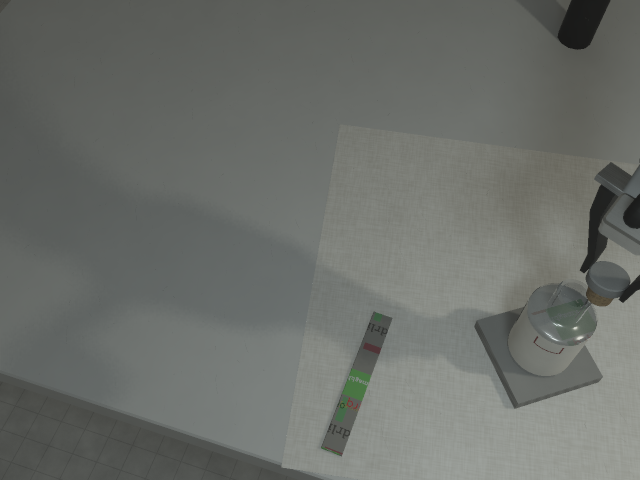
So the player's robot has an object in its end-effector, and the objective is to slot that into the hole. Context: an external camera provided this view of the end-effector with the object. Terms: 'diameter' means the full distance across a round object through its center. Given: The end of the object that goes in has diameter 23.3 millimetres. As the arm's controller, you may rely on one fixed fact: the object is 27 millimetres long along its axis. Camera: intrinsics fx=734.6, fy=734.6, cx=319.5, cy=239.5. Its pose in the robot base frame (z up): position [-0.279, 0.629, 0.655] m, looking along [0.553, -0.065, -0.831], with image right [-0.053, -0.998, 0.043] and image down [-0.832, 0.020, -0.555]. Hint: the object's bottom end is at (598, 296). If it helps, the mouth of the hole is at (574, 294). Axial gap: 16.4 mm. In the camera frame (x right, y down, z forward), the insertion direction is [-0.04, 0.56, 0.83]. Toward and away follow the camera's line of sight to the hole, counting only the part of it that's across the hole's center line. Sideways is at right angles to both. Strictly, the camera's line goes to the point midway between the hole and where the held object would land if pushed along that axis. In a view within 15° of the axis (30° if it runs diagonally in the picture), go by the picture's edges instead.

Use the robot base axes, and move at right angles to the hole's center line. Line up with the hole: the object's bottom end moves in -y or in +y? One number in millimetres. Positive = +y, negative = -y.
11.6

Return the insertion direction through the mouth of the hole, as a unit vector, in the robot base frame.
[0.00, 0.00, -1.00]

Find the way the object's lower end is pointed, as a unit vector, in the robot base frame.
[-0.17, 0.02, -0.99]

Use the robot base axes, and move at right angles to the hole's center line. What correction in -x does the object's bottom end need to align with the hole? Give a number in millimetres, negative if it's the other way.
-11.9

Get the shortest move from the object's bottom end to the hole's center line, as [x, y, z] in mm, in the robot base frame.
[11.9, 11.6, 0.0]

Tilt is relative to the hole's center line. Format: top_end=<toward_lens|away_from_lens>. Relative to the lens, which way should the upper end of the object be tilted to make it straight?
top_end=toward_lens

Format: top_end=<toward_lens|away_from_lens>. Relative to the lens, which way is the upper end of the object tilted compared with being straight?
top_end=away_from_lens
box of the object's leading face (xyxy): [586, 287, 611, 306]
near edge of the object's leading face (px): (593, 304)
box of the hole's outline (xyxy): [560, 282, 588, 306]
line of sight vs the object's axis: 45.3 deg
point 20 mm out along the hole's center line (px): (582, 282)
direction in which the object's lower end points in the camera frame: [-0.06, 0.69, 0.72]
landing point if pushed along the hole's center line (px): (591, 306)
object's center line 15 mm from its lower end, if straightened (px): (605, 287)
